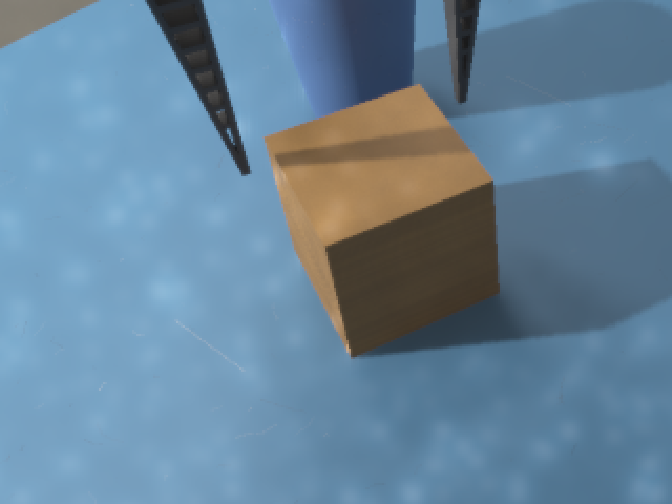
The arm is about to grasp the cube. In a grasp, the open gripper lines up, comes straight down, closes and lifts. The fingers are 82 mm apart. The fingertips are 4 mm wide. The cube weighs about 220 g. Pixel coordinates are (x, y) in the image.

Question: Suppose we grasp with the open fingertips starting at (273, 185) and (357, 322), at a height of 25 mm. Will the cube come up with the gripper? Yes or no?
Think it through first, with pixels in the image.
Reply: Way in: clear.
The fingers overlap it by 37 mm from their tips.
Width at the pads: 62 mm
Once gripped, the pads press on it head-on.
Weight: about 220 g
Center of mass: (386, 218), 33 mm horizontally from the middle of where it's gripped
The pads can hold that.
Answer: Yes
